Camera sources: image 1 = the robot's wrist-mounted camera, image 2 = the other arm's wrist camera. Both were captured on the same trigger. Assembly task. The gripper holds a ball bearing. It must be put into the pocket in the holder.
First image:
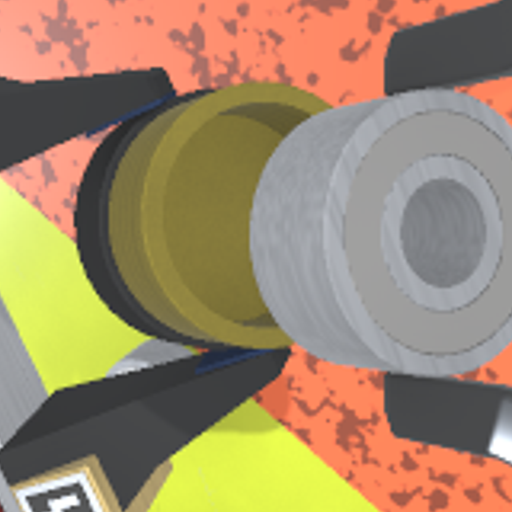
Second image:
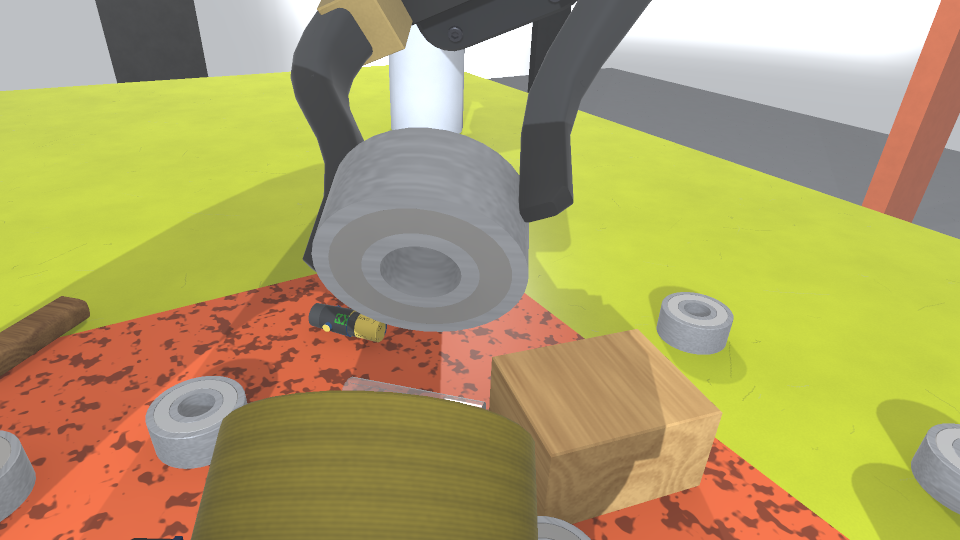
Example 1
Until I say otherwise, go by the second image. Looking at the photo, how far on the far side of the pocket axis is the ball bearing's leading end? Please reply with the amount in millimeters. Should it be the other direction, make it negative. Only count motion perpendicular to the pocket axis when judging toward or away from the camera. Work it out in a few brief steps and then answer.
The second image: leading end at [420, 273], pocket at [382, 442]
The first image: leading end at [360, 236], pocket at [268, 215]
Let g be the gap along the axis, d the offset away from the second image's camera, and s the offset to the right in the second image
s ≈ 3.1 mm
In the second image it looks 25.6 mm out along the axis: 0.97 g - 0.25 d + 0.01 s = 25.6
In the first image it looks 11.4 mm out along the axis: 0.46 g + 0.79 d + 0.42 s = 11.4
Solving: g = 25.8 mm, d = -2.2 mm
Answer: -2.2
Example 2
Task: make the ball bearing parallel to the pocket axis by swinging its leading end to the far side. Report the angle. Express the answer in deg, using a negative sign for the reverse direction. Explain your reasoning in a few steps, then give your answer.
Leading end at [420, 273]
10 mm back along its center line: [428, 226]
If it were straight, that would be at [424, 222]
The difference has a component of 3.8 px to the far side
At about 3.55 px/mm, that's 3.8 / 3.55 = 1.1 mm
Its rear end leans asin(1.1 / 10) = 6° that way, so its leading end points to the near side
Answer: 6
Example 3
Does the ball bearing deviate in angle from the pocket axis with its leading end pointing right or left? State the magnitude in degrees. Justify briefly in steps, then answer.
Leading end at [420, 273]
10 mm back along its center line: [428, 226]
If it were straight, that would be at [424, 222]
The difference has a component of 4.0 px right
At about 6.02 px/mm, that's 4.0 / 6.02 = 0.7 mm
Its rear end leans asin(0.7 / 10) = 4° that way, so its leading end points left
Answer: 4 deg left
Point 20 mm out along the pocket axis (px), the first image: [337, 208]
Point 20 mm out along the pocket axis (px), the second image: [396, 311]
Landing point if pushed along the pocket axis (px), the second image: [406, 439]
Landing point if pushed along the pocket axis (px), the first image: [267, 240]
